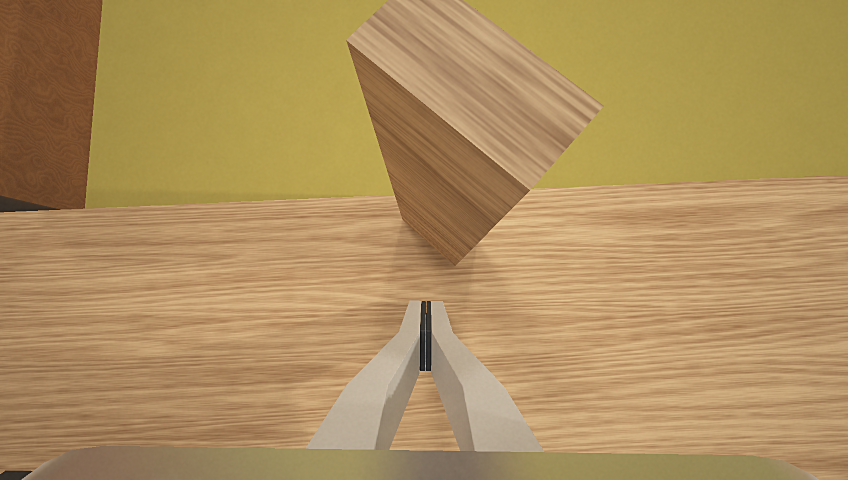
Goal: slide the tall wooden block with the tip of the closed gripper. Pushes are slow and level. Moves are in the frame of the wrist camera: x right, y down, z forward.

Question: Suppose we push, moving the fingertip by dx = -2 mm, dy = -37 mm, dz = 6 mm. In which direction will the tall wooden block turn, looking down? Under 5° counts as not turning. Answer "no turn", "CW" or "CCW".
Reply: CW
